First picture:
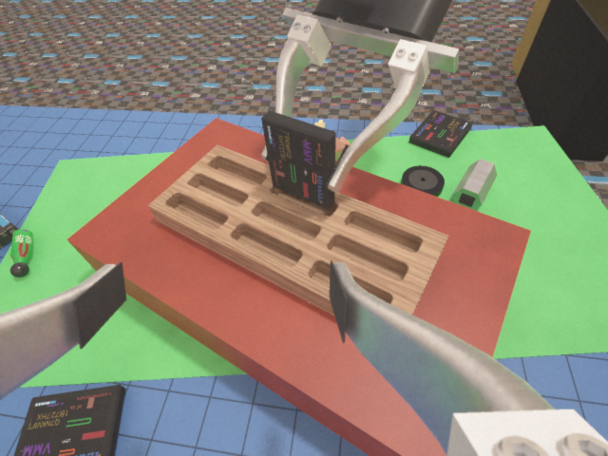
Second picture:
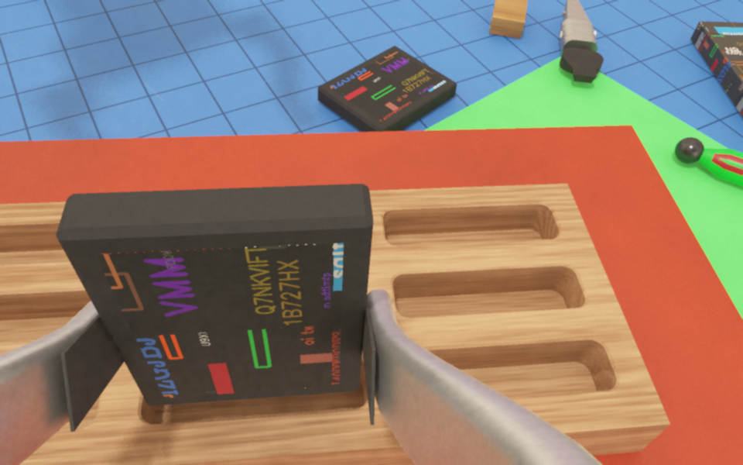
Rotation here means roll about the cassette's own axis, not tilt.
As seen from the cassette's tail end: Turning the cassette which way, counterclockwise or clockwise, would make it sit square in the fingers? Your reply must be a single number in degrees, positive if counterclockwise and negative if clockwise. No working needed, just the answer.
-3

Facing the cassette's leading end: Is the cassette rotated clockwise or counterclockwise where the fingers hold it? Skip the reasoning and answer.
clockwise

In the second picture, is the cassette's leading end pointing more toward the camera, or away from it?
away

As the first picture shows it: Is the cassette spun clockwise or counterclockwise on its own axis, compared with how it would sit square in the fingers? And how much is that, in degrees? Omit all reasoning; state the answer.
counterclockwise, 3 degrees

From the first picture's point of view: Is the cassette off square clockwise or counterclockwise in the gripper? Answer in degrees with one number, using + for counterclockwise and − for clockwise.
3
